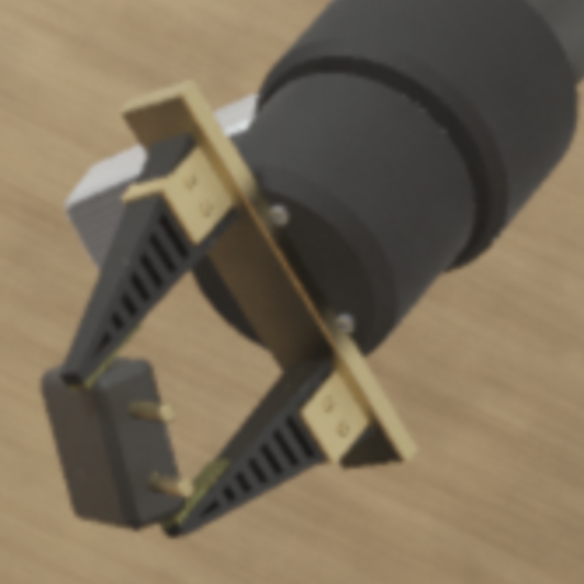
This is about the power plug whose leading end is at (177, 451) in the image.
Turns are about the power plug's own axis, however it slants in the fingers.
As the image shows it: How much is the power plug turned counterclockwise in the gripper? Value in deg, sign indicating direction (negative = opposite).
-19
